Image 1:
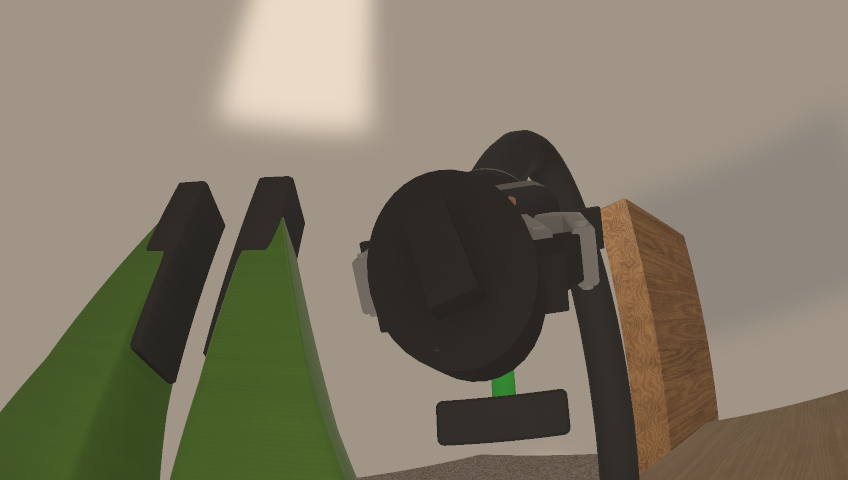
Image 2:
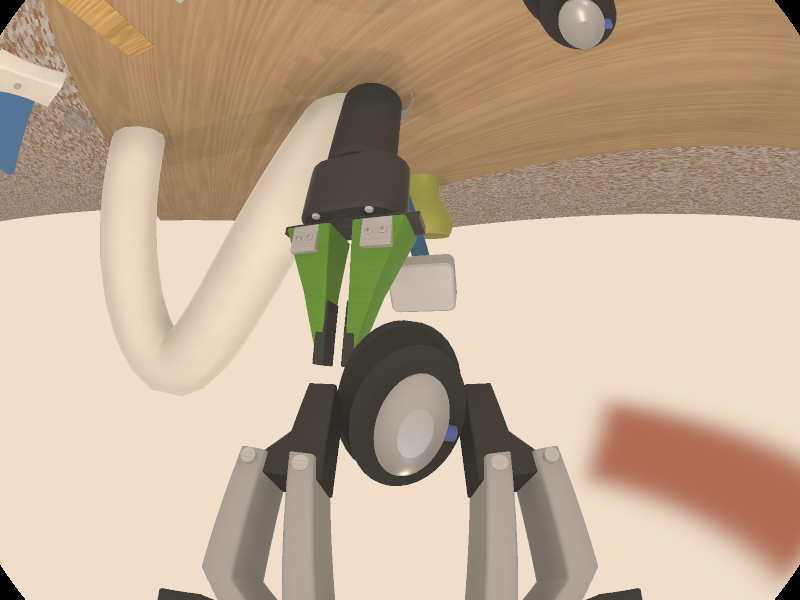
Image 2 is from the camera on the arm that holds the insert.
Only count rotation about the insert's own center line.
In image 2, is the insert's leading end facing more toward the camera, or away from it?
Away
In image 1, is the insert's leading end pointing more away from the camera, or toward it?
Toward
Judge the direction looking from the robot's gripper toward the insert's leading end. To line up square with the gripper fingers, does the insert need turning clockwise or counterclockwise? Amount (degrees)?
Counterclockwise, 15°
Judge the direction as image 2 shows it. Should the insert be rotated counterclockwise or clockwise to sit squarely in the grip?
Counterclockwise
